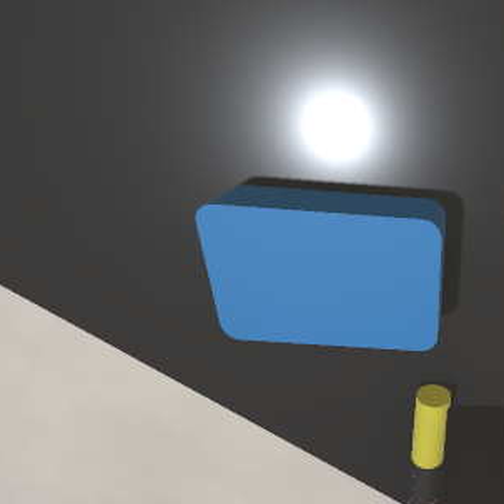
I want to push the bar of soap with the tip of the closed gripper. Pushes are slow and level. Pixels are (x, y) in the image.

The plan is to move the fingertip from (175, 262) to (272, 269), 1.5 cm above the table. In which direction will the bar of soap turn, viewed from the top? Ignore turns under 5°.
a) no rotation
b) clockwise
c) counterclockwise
a

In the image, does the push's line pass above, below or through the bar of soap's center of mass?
Through it

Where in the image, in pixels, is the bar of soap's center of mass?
(333, 269)
